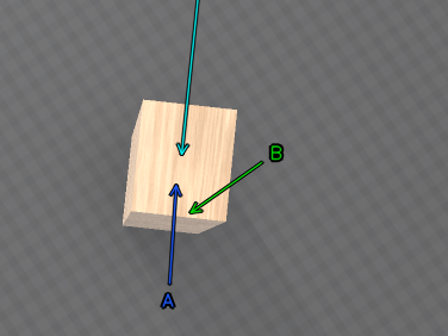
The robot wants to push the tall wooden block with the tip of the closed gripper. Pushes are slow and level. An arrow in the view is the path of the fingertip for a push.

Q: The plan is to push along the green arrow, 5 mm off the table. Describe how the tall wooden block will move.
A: It slides, and turns clockwise by about 20° (seen from above).
